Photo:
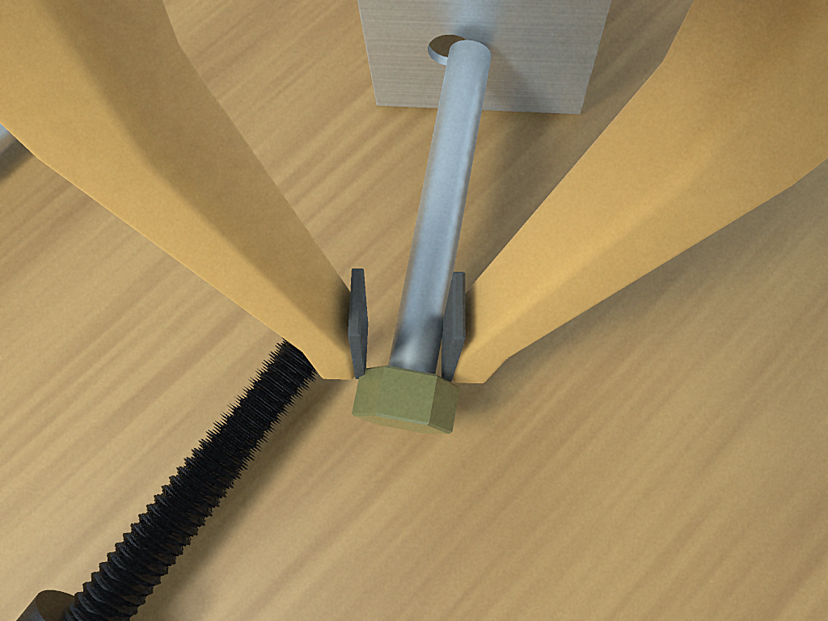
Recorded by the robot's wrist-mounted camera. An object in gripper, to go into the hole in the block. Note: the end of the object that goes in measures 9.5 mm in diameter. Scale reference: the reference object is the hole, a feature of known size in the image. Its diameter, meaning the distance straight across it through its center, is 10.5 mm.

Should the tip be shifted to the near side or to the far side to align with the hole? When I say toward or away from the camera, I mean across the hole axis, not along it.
far side
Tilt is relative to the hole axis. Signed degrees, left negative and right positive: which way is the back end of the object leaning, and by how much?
-5°
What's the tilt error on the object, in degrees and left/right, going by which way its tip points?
5° right
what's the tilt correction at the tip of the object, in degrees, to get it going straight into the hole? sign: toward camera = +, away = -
-4°
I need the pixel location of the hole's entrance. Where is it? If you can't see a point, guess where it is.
(450, 50)
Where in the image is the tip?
(470, 53)
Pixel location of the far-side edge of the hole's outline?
(449, 65)
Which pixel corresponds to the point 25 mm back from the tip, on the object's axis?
(451, 153)
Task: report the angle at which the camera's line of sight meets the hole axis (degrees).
51°
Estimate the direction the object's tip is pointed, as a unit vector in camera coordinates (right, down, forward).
[0.18, -0.95, 0.26]
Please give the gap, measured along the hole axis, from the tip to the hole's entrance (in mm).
2 mm
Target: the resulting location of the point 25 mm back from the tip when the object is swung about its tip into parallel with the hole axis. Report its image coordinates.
(462, 150)
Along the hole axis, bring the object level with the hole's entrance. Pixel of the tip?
(470, 47)
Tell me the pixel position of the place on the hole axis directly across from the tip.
(450, 57)
